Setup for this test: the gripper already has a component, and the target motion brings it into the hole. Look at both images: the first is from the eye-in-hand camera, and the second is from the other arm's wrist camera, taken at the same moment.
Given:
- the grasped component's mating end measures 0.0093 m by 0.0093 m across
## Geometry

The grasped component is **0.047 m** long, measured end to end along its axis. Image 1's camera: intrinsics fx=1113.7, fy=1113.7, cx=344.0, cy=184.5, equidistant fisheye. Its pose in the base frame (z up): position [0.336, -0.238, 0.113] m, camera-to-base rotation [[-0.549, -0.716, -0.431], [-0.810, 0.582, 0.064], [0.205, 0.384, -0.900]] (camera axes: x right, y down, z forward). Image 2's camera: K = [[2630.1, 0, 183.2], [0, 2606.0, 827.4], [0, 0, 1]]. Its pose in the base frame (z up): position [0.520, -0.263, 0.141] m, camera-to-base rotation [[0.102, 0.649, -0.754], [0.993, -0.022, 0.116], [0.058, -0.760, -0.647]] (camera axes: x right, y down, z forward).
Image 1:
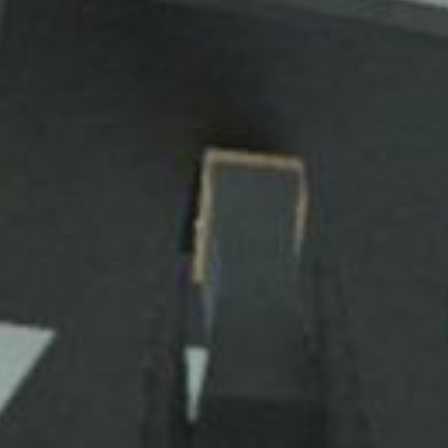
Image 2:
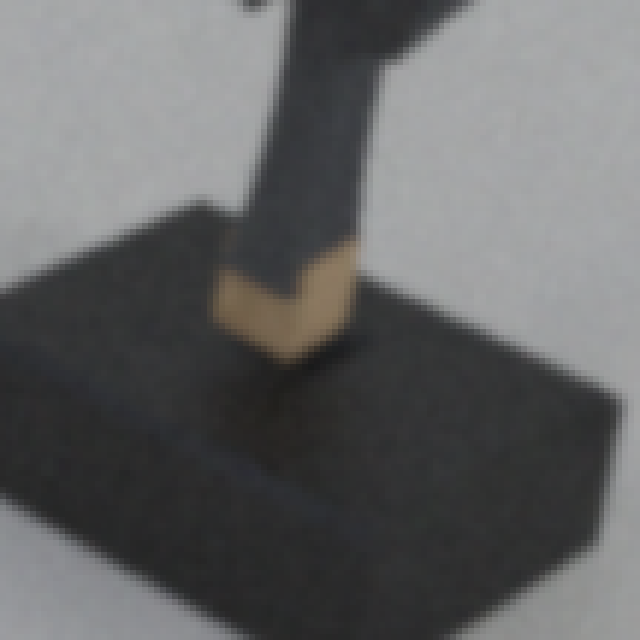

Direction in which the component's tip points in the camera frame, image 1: [-0.09, -0.37, 0.92]
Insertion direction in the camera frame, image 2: [-0.06, 0.76, 0.65]
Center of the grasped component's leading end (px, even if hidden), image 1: [248, 196]
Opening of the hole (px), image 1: [237, 214]
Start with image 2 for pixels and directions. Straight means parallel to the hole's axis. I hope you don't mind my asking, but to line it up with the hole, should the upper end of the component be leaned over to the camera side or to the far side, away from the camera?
Far side
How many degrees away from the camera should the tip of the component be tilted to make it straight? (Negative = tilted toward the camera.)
-4°
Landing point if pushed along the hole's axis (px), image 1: [244, 184]
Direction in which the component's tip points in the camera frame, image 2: [-0.15, 0.70, 0.70]
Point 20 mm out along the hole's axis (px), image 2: [316, 157]
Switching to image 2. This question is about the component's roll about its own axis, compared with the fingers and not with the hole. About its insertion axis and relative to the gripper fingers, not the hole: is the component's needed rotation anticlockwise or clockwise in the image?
anticlockwise
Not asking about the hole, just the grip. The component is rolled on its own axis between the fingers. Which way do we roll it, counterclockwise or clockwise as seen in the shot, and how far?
Counterclockwise, 8°
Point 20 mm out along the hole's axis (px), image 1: [264, 308]
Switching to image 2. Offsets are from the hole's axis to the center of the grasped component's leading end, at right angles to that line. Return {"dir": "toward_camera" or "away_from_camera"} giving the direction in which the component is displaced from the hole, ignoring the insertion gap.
{"dir": "toward_camera"}
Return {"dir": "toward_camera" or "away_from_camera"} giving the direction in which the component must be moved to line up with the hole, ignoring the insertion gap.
{"dir": "away_from_camera"}
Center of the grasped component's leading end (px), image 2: [278, 323]
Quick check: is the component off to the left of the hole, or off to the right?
It's off to the left.
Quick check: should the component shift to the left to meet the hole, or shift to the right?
It should shift to the right.
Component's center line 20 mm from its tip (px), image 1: [250, 288]
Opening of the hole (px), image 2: [298, 340]
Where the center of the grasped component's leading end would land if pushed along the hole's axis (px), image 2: [275, 352]
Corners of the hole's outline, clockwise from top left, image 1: [196, 159], [298, 175], [275, 267], [177, 253]
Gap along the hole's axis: 3 mm
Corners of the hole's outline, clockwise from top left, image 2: [223, 338], [292, 303], [372, 342], [304, 378]
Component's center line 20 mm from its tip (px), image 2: [316, 145]
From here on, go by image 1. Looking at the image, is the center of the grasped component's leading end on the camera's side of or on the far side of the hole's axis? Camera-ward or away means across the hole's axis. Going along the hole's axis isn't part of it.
Camera's side
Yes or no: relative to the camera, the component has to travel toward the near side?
No
